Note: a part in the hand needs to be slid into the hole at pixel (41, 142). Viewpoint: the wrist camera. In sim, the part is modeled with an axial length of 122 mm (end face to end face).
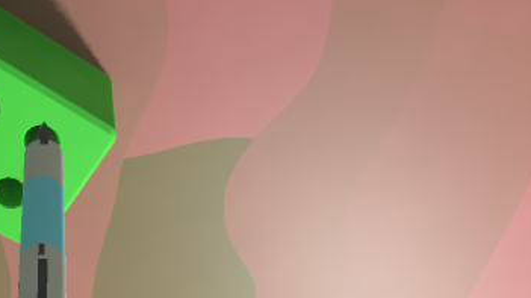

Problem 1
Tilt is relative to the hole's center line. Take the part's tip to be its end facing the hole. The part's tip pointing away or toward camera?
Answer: toward

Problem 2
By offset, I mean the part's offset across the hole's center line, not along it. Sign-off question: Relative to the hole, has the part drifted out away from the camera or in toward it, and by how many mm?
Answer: In toward the camera, 15.6 mm
